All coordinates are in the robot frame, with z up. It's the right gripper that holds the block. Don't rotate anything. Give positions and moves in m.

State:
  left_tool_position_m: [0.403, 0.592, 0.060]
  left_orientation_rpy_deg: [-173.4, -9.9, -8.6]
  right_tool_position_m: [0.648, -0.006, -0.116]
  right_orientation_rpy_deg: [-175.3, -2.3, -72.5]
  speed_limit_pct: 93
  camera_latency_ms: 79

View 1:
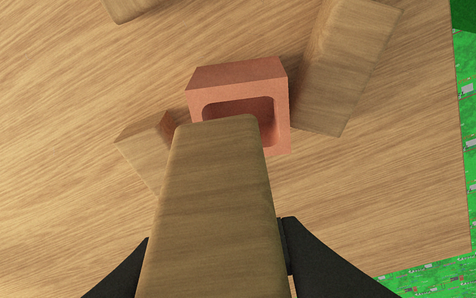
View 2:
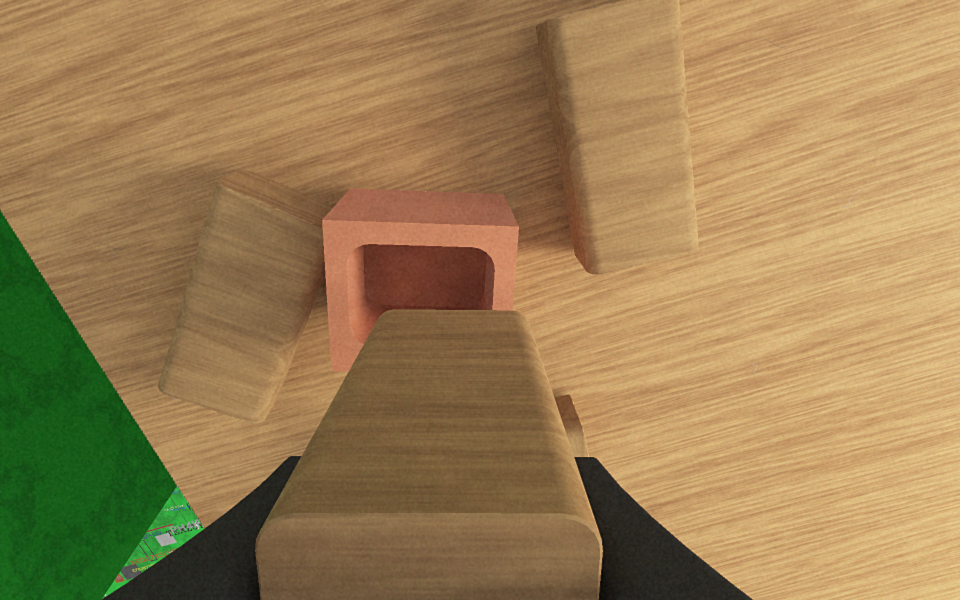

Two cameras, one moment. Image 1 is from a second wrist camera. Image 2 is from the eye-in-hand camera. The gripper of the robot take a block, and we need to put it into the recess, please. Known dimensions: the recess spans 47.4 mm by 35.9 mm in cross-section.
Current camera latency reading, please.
79 ms
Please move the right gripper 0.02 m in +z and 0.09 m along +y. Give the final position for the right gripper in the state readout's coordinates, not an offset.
[0.648, 0.084, -0.096]
